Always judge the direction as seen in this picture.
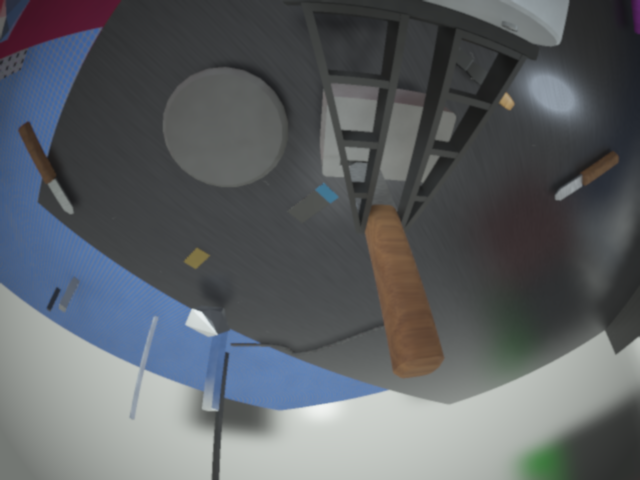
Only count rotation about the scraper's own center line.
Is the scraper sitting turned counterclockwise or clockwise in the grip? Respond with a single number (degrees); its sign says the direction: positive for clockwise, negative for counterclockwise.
0
